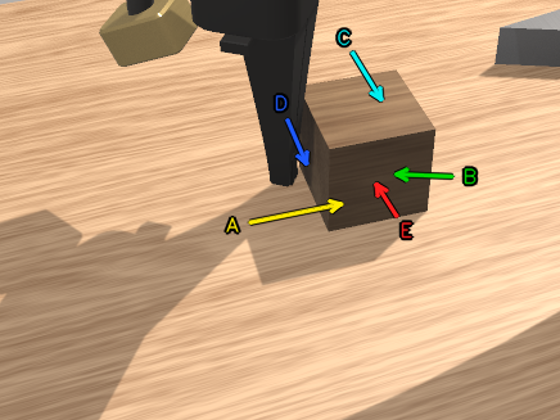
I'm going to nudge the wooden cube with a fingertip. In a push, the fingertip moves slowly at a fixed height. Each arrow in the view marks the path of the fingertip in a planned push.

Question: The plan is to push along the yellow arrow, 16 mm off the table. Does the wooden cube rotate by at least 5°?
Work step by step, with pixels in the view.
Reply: The push goes from (250, 222) to (340, 204).
In the view, it goes mostly right.
The center of mass is at (363, 148). Projected to the push's height, it's at (362, 166).
The push's line passes below the center of mass.
Pushing right, below the center of mass, turns it counterclockwise.
Answer: Yes
